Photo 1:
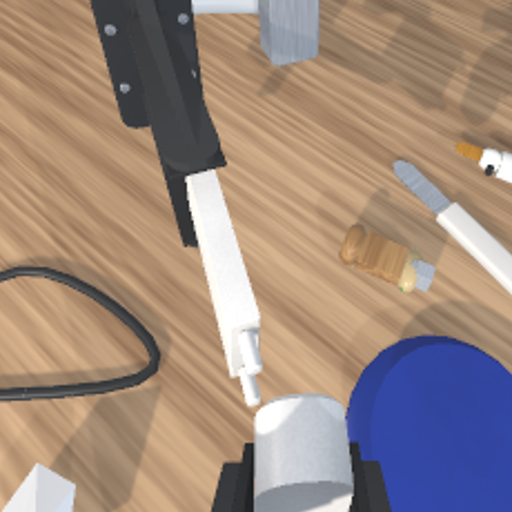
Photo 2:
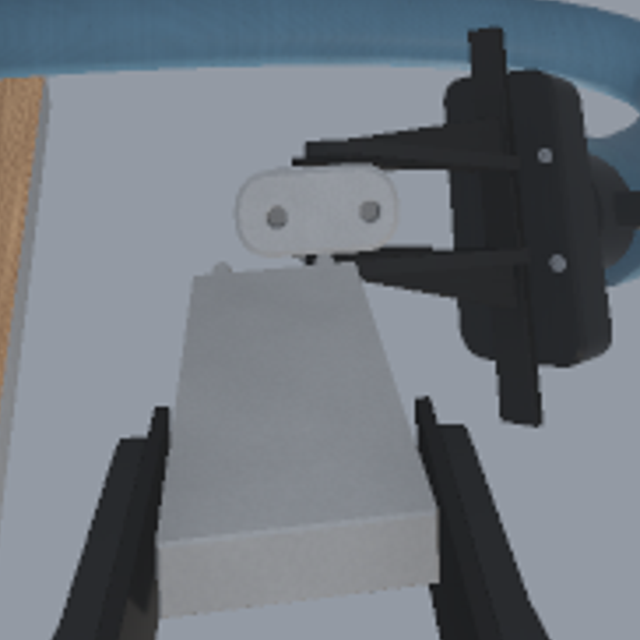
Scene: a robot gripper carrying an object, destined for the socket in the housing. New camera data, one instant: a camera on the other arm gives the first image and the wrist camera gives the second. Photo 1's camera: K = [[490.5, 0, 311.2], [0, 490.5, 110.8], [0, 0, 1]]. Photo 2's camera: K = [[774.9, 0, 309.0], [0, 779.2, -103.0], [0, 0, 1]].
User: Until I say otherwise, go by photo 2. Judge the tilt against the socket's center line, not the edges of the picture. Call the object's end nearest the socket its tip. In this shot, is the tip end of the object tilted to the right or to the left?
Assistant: It's tilted to the left.
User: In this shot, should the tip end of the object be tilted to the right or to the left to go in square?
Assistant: It should be tilted to the right.
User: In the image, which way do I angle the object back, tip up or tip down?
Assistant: Tip down
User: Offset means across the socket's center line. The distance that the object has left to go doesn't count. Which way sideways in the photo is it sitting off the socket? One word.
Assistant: left
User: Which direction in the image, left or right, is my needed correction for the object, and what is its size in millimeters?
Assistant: Right, 11.1 mm
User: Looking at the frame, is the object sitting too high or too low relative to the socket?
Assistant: Too low
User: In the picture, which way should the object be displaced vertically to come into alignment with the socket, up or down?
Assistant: Up
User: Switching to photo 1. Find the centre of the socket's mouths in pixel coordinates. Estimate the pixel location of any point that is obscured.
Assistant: [292, 427]
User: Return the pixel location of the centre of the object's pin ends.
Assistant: [255, 388]
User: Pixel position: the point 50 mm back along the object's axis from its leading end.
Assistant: [214, 236]
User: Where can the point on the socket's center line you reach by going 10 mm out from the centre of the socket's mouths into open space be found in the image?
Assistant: [290, 382]
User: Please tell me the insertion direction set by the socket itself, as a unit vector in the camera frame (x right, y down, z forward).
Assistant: [0.08, 0.60, -0.79]
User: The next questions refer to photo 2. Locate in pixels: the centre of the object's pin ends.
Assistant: [273, 266]
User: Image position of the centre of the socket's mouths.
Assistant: [323, 214]
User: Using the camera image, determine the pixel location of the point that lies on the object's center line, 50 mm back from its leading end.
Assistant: [286, 407]
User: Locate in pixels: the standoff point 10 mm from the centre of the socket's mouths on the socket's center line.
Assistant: [323, 218]
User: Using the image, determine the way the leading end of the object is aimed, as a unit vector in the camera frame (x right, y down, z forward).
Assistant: [-0.09, 0.04, 1.00]
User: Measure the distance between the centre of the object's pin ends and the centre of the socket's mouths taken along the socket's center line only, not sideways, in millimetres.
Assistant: 14.1 mm
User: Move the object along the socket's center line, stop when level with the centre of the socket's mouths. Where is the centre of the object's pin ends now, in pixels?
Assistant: [276, 258]
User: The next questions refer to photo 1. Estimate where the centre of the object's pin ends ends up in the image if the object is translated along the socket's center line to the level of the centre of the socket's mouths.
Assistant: [254, 449]
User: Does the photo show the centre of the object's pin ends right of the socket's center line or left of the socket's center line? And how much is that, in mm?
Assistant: Left, 9.1 mm
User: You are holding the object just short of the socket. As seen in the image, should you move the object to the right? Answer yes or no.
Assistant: Yes
